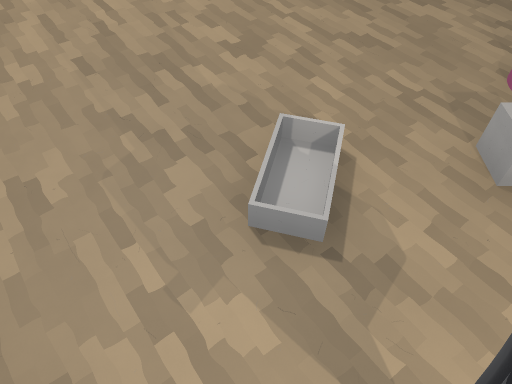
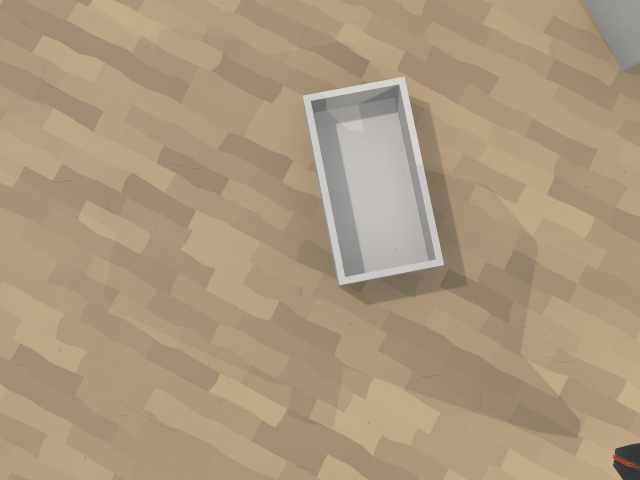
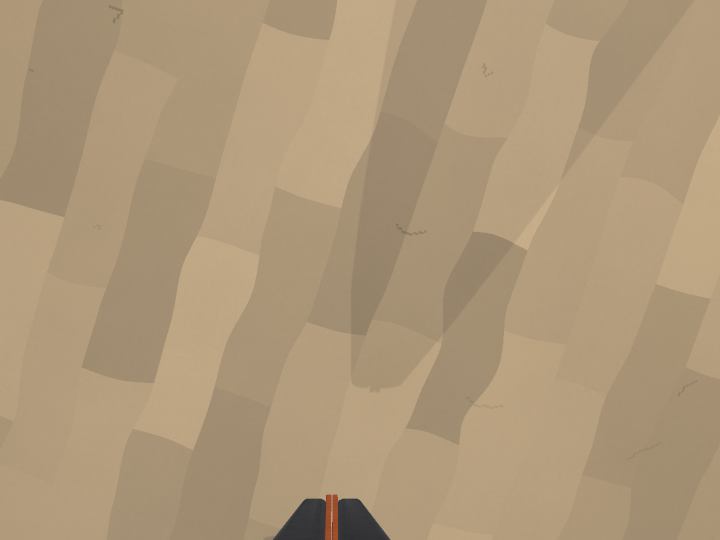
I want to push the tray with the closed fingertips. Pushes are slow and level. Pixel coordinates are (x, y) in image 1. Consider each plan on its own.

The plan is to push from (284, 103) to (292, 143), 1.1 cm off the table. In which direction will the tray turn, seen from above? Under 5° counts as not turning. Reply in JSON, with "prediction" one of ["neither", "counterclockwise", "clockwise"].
{"prediction": "neither"}

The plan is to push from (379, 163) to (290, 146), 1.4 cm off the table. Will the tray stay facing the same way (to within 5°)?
No

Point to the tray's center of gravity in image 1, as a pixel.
(299, 175)
